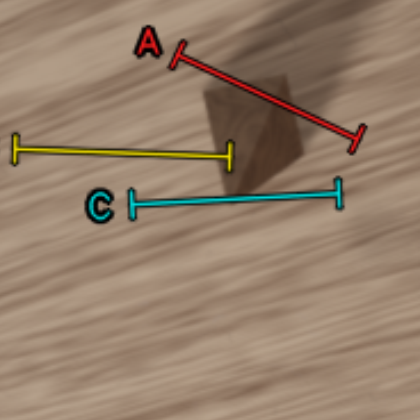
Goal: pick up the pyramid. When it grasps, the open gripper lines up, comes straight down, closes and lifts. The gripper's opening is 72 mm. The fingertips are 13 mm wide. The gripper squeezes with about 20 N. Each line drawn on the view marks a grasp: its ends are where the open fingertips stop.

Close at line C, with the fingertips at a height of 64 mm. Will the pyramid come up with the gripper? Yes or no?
Yes
